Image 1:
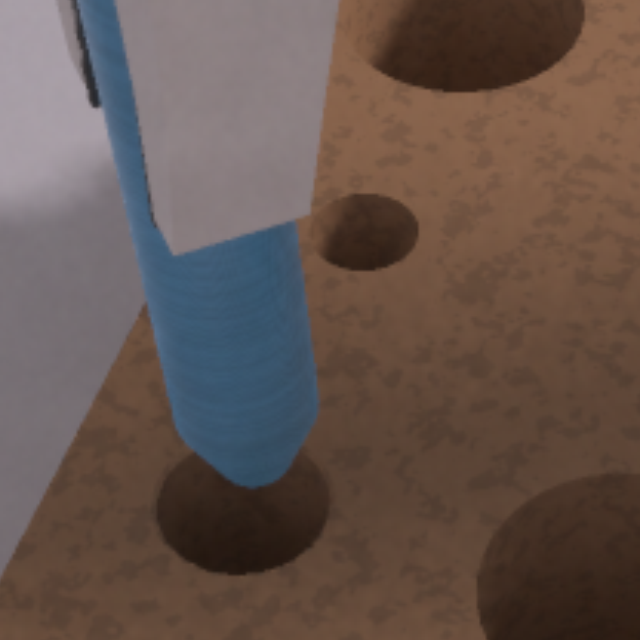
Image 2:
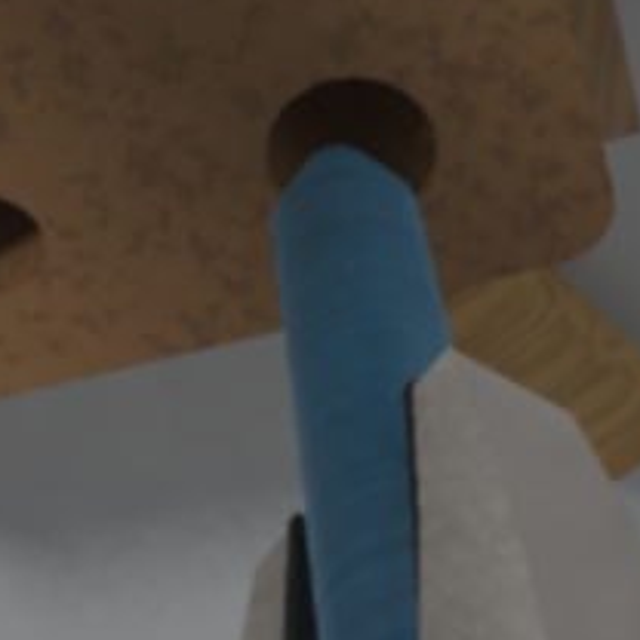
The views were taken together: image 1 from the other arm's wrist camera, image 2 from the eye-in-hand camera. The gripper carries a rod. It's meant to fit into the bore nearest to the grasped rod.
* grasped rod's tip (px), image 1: [255, 457]
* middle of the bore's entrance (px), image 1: [242, 501]
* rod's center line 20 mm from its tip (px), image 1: [237, 356]
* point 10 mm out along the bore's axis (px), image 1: [236, 451]
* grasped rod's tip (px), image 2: [337, 177]
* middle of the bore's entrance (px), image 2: [351, 154]
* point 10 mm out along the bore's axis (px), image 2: [355, 195]
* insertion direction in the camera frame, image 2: [-0.01, -0.46, 0.89]
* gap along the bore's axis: 7.4 mm
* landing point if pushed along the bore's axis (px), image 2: [335, 147]
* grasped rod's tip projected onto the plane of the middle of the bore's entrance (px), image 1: [259, 493]
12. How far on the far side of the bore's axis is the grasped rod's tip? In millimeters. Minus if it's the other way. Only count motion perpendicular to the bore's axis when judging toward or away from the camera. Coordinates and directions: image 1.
+0.9
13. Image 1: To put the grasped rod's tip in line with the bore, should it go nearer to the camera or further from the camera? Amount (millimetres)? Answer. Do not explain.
0.9 mm nearer
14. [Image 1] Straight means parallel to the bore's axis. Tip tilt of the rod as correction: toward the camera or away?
As correction, the tip should be tilted 3° toward the camera.
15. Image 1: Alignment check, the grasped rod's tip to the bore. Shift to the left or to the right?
left
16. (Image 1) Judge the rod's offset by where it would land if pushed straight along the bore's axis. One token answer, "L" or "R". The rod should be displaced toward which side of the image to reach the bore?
L
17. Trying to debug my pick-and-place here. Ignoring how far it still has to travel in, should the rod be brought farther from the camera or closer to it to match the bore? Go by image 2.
Farther
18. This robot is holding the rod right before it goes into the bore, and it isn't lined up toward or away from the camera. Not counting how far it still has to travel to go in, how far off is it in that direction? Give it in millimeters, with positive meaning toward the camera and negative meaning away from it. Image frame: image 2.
+1.2 mm
